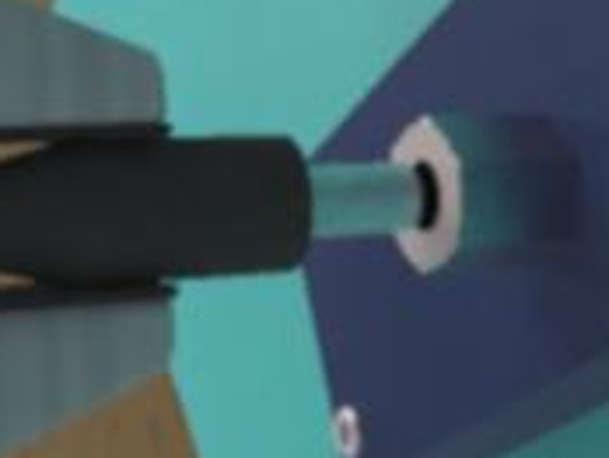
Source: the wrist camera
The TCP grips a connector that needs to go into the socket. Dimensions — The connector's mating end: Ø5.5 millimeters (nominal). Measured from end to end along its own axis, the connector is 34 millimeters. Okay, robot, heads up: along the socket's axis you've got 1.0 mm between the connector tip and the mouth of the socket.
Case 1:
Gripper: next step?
It's lined up and straight, so push it straight in.
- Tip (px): [412, 196]
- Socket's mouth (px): [423, 195]
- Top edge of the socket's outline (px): [421, 159]
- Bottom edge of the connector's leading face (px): [413, 221]
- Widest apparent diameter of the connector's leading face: 49 px
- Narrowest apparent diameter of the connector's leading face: 23 px
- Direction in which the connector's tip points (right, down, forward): [0.89, -0.03, 0.46]
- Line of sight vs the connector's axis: 61 degrees
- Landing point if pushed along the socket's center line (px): [423, 196]
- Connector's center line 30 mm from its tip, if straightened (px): [33, 217]
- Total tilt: 0 degrees
